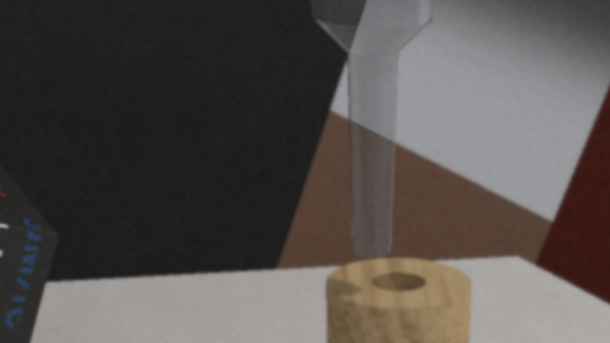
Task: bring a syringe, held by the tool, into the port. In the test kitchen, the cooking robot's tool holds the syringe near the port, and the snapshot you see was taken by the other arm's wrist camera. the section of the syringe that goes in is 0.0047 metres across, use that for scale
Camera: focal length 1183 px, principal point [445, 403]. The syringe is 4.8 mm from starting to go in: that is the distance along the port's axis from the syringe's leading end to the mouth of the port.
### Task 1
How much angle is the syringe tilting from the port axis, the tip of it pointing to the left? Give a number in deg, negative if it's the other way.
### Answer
+0.4

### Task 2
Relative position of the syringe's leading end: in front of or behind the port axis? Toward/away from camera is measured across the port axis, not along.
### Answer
In front

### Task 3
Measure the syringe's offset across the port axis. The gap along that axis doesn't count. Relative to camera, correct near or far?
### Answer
Far
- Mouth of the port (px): [398, 281]
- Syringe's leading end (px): [371, 251]
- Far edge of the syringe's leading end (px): [371, 245]
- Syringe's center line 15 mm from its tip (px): [372, 99]
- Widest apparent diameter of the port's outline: 54 px
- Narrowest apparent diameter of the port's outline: 19 px
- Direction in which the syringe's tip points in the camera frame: [-0.03, 0.90, 0.44]
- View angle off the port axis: 69.9°
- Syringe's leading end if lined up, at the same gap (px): [399, 238]
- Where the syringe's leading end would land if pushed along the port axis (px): [371, 296]
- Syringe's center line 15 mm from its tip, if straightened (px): [371, 99]
